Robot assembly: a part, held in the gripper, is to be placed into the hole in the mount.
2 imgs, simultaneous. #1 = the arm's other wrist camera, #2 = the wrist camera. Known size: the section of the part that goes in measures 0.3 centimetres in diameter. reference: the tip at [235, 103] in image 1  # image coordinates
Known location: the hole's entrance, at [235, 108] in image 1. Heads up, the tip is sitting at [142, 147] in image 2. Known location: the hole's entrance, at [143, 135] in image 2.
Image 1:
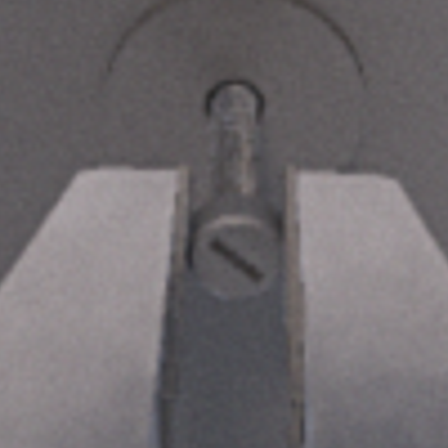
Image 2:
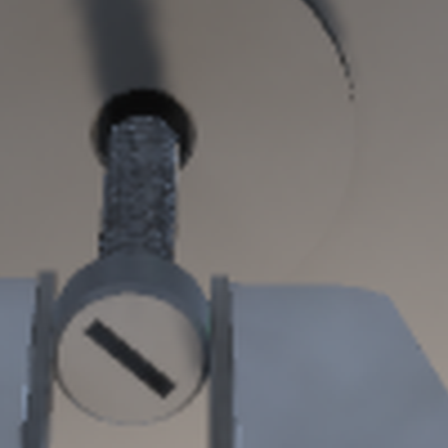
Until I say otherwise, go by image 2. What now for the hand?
It's lined up and straight, so guide it straight in.
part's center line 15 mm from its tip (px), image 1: [236, 229]
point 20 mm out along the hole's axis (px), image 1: [230, 288]
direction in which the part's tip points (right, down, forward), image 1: [-0.02, -0.48, 0.88]
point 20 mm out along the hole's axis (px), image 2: [139, 359]
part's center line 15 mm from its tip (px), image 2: [133, 316]
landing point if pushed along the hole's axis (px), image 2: [142, 146]
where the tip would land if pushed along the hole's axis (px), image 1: [235, 101]
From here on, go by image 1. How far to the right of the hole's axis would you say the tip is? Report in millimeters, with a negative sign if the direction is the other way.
0.0
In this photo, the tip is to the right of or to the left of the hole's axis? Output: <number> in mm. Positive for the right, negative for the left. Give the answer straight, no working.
0.0
